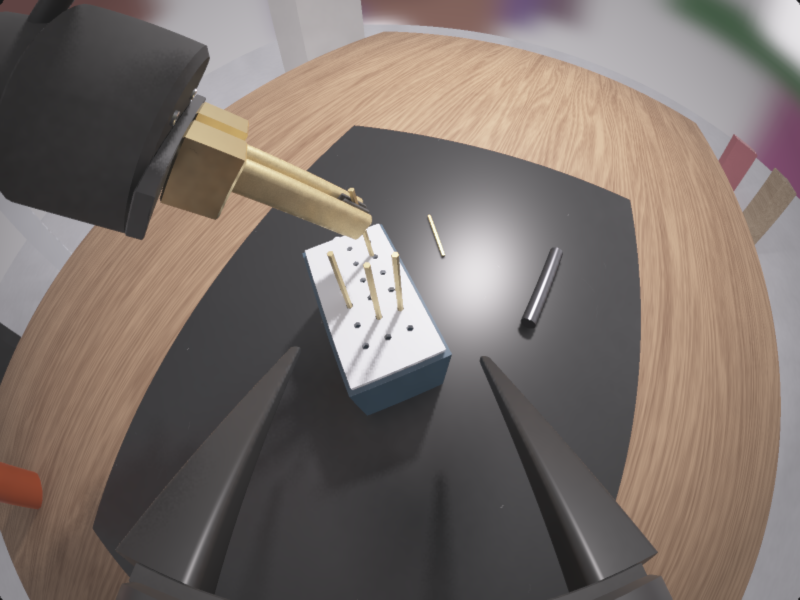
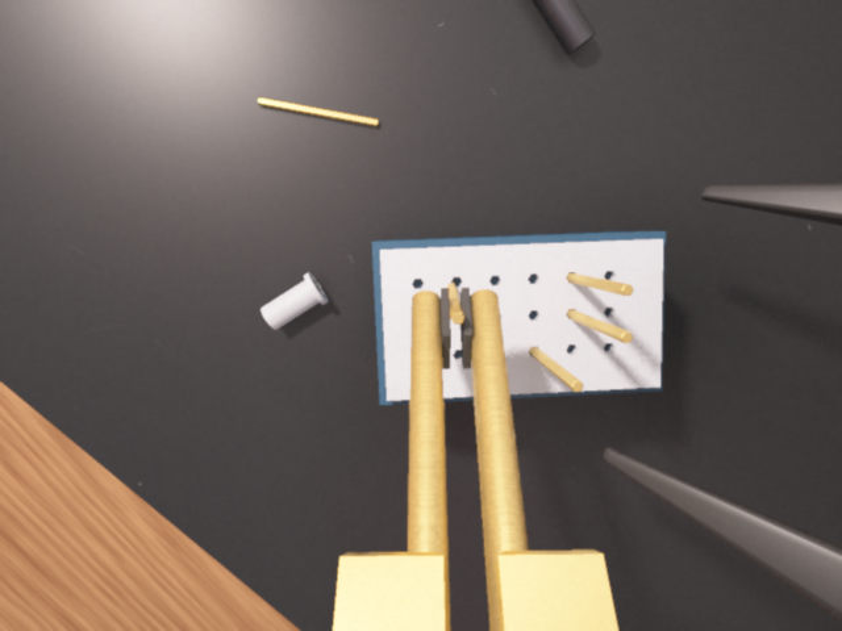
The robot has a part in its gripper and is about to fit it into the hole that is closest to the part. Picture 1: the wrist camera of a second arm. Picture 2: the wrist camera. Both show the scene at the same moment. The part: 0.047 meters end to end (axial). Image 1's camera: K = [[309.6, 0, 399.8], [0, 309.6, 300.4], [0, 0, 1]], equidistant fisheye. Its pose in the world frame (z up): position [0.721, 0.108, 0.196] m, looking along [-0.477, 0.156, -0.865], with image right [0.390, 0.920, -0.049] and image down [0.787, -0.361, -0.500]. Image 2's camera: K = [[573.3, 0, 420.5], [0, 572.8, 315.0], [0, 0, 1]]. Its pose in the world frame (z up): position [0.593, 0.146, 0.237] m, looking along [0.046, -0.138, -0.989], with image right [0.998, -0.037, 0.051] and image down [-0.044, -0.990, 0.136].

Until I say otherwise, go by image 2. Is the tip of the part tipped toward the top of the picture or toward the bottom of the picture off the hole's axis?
Up

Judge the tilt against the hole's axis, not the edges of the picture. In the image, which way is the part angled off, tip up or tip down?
Tip up

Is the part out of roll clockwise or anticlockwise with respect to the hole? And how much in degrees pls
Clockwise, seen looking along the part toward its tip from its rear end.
Can't tell exactly from this view: somewhere between 8 deg clockwise and 23 deg anticlockwise. A closer look or another angle would help.

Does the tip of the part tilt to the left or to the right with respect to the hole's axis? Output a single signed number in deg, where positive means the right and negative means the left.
4

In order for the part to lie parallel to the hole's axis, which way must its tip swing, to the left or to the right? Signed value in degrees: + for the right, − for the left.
-4

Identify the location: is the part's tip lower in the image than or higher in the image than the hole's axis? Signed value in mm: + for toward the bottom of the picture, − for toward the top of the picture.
1

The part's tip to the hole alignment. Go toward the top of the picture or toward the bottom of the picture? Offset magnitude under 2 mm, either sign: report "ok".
ok
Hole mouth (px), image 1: (375, 256)
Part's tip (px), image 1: (371, 254)
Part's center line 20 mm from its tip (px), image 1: (363, 230)
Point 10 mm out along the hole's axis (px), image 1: (373, 245)
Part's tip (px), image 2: (451, 287)
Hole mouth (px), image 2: (456, 282)
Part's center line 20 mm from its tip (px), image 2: (453, 298)
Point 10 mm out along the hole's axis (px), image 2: (460, 285)
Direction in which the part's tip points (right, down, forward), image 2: [0.02, -0.20, 0.98]
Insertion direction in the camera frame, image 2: [-0.05, -0.14, 0.99]
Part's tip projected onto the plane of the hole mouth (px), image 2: (451, 287)
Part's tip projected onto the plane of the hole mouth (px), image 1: (371, 255)

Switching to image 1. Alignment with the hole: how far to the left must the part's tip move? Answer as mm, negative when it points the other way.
-2
